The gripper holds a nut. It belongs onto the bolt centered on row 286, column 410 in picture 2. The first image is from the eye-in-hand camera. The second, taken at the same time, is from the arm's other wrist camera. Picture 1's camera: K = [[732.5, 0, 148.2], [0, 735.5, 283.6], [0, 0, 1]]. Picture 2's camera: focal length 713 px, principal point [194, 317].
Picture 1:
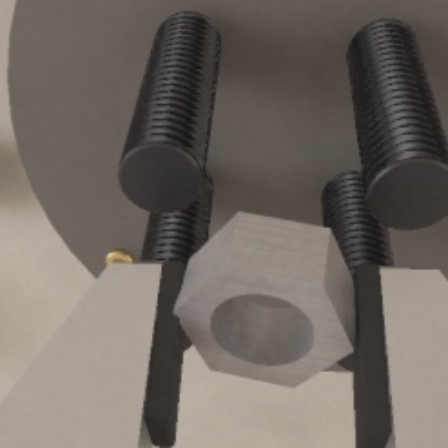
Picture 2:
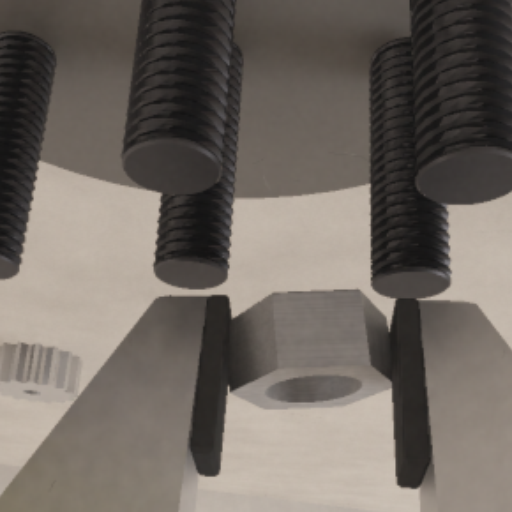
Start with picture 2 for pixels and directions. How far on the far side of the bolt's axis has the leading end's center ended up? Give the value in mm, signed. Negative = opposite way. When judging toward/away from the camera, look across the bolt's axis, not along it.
-8.0
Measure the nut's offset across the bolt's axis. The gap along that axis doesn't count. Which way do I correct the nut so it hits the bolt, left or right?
right
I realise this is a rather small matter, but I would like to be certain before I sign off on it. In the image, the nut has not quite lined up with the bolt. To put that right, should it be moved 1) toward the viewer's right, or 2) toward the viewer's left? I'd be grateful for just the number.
1
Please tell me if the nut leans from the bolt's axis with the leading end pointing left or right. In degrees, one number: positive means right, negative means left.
-7
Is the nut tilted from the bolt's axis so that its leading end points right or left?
left
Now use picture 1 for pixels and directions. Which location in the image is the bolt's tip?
[159, 181]
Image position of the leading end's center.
[272, 273]
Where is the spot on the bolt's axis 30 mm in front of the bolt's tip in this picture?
[116, 392]
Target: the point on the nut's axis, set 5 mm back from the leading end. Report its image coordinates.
[266, 306]
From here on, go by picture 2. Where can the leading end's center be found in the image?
[305, 318]
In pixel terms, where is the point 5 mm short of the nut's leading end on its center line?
[310, 359]
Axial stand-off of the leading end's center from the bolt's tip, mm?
7.2 mm
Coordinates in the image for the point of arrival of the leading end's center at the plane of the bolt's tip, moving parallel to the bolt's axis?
[307, 261]
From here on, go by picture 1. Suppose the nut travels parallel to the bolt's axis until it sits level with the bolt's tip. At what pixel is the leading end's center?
[273, 231]
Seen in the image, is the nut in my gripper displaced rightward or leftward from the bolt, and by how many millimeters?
Rightward, 13.5 mm
